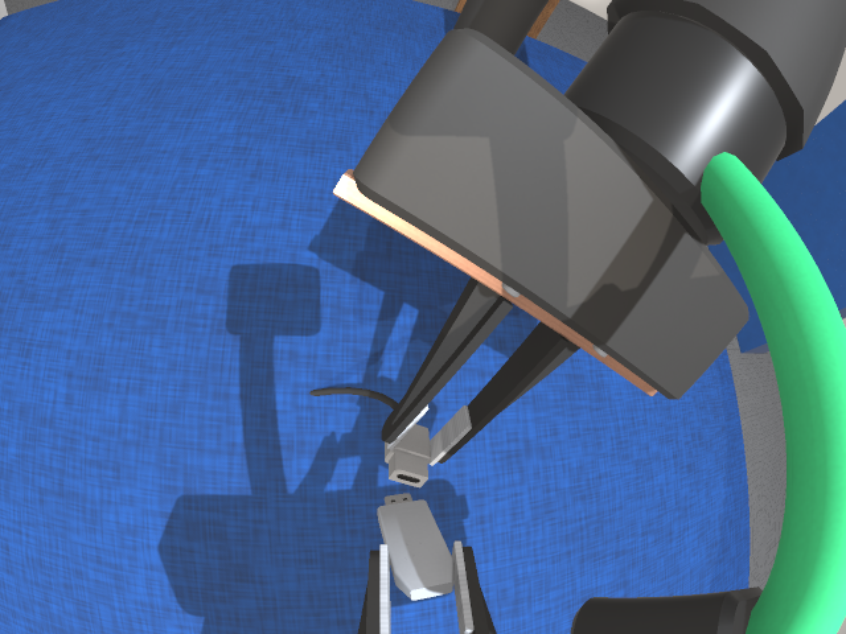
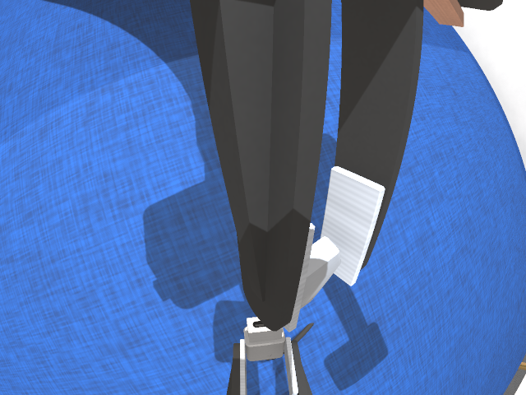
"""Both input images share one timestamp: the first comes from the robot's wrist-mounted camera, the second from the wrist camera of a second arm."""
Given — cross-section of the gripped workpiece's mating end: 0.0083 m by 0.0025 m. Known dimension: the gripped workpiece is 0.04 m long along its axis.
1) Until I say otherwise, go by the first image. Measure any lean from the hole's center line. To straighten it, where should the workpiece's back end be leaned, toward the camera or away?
It should be leaned away from the camera.

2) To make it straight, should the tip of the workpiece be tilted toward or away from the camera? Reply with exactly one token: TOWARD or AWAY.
TOWARD

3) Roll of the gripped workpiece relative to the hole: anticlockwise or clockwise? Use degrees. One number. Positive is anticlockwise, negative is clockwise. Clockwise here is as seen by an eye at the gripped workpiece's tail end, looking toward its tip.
27.3

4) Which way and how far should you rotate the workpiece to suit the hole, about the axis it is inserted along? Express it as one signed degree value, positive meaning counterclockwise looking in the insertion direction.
-27.3°

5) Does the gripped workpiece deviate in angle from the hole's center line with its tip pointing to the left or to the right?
left

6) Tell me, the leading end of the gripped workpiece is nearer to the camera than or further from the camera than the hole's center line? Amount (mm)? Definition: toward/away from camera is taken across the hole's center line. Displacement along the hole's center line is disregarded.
nearer, 5.6 mm

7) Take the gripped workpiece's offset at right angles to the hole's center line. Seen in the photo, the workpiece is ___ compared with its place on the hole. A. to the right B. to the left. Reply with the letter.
B

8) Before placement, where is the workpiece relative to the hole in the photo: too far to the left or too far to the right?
It's too far to the left.
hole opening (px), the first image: [408, 478]
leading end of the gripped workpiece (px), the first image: [397, 497]
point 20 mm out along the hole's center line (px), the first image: [410, 528]
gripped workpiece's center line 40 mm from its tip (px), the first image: [431, 591]
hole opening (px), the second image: [264, 323]
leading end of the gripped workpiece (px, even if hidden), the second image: [285, 310]
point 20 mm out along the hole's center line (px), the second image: [265, 289]
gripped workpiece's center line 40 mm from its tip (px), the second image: [313, 258]
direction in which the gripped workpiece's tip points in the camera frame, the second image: [-0.04, 0.64, 0.77]
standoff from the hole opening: 11.8 mm
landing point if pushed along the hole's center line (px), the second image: [282, 329]
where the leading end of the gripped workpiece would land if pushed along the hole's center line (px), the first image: [397, 468]

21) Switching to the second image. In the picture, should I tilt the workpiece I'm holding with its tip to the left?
No

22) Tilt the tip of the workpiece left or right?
Right
